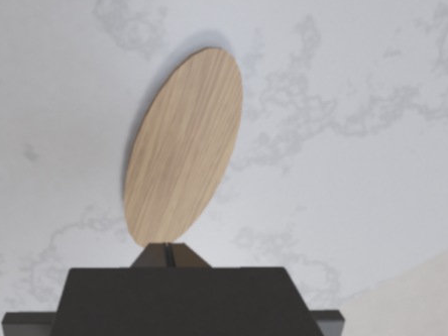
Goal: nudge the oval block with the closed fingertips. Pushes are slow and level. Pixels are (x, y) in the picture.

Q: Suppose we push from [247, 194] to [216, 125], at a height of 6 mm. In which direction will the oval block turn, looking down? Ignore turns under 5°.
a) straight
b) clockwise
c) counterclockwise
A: c
